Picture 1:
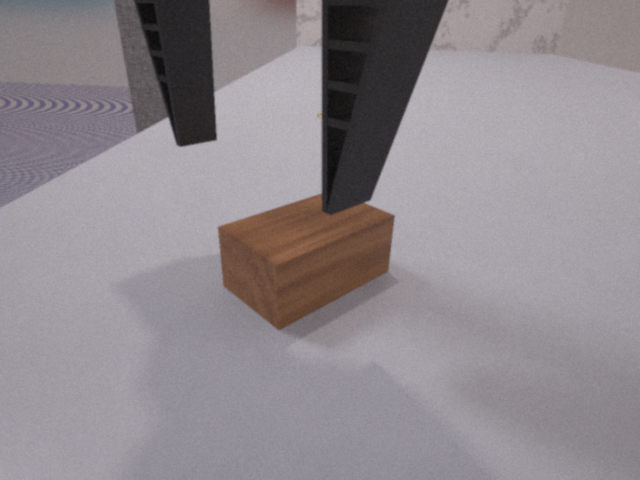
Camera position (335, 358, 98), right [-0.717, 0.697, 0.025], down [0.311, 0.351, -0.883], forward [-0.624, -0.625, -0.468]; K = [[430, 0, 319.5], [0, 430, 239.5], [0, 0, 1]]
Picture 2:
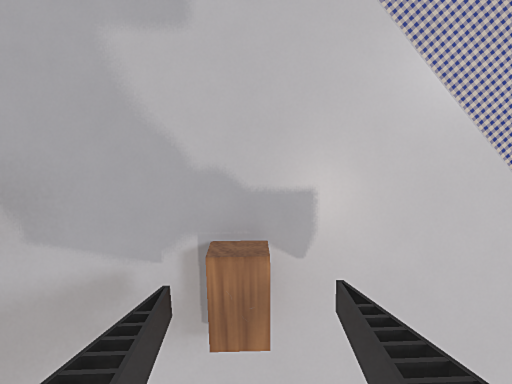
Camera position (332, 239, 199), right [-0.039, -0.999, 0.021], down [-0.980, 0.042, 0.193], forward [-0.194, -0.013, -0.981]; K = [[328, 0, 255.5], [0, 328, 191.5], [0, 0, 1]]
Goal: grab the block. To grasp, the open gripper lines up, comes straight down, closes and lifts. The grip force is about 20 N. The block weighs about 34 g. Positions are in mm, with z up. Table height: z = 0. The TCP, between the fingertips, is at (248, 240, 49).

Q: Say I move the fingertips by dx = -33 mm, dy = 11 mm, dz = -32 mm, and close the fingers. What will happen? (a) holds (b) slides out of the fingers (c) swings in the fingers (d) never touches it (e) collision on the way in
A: a

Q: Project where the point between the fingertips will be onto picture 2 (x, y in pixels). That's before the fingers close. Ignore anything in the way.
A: (237, 322)
